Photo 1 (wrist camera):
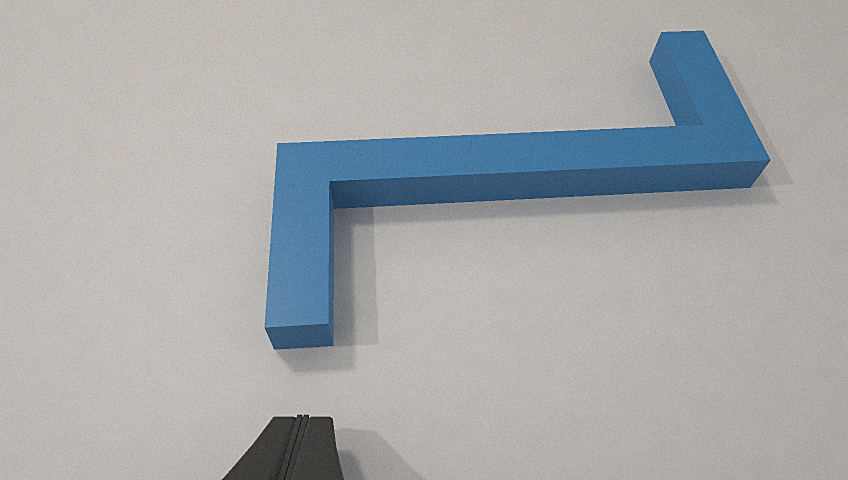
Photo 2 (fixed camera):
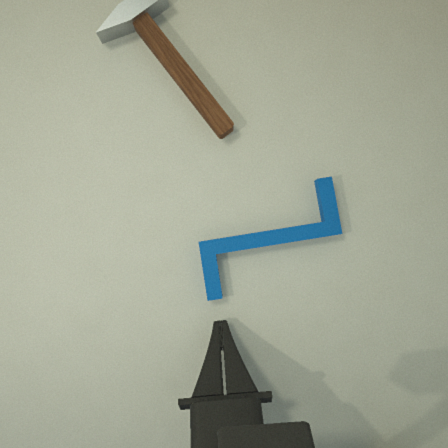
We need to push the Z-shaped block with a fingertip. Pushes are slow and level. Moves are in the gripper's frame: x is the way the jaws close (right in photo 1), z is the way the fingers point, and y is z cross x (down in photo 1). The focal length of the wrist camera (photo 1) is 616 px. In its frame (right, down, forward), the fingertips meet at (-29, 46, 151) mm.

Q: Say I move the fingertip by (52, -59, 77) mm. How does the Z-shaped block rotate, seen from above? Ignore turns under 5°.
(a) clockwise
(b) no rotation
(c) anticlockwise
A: a

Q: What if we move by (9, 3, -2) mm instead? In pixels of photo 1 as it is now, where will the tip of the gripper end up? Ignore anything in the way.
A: (340, 447)
